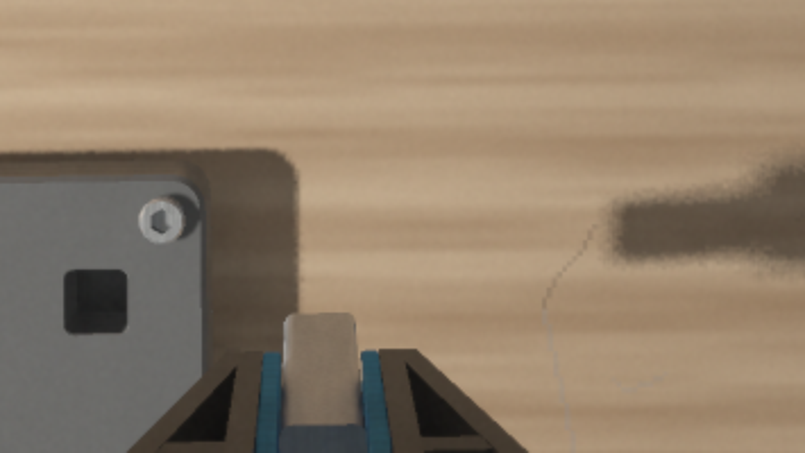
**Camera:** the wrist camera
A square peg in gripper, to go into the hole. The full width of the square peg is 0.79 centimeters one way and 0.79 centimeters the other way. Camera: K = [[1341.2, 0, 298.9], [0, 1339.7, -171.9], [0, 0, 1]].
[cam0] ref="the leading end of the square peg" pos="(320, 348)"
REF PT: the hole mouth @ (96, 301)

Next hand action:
Move the square peg 28 mm left and 9 mm away from the camera. Then guide it straight in.
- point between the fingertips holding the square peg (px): (322, 415)
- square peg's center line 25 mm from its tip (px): (323, 448)
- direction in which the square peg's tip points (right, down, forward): [0.01, 0.01, 1.00]
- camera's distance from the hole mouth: 18.6 cm
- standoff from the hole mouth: 23 mm
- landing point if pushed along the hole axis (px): (318, 287)
